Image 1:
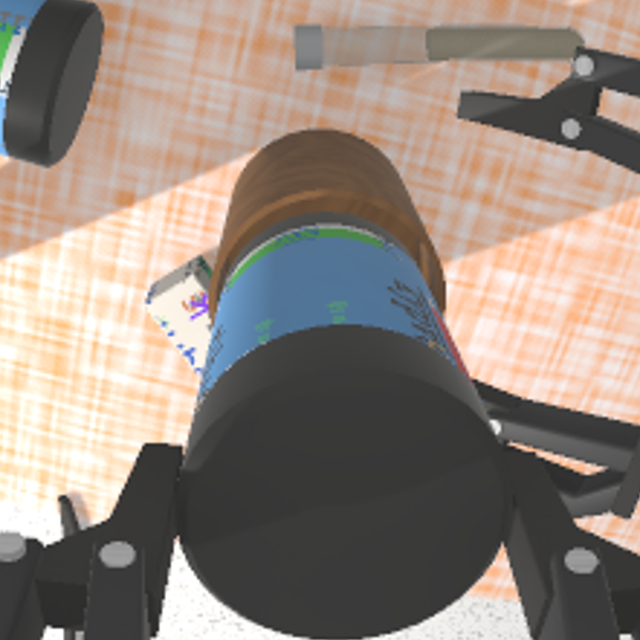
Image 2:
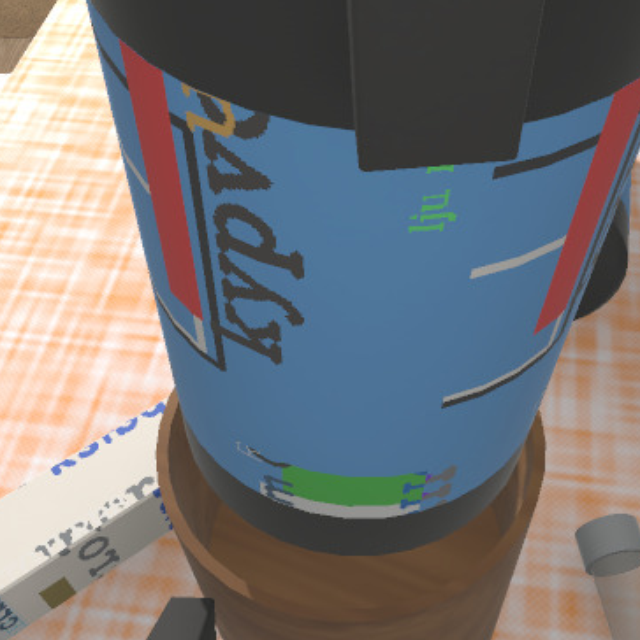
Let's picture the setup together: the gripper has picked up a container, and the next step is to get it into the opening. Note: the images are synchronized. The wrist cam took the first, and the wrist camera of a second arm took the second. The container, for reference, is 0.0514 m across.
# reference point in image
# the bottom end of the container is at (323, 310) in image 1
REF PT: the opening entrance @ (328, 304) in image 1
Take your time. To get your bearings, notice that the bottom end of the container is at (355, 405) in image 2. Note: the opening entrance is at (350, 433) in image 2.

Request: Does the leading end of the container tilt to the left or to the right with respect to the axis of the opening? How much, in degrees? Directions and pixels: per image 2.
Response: left, 3.3°
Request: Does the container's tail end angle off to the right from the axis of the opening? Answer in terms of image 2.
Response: yes
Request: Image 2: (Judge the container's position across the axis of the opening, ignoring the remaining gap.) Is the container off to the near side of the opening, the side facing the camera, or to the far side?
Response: far
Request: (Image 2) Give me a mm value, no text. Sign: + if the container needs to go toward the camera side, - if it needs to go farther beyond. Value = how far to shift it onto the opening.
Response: 1
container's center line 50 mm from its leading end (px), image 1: (333, 405)
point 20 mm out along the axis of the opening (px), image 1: (331, 340)
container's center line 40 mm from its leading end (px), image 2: (369, 213)
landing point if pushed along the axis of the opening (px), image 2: (356, 425)
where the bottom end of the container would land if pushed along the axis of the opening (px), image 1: (323, 301)
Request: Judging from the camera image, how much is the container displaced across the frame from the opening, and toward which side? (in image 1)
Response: 1 mm toward the left
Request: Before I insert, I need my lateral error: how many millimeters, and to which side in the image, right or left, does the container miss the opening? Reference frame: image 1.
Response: 1 mm, left
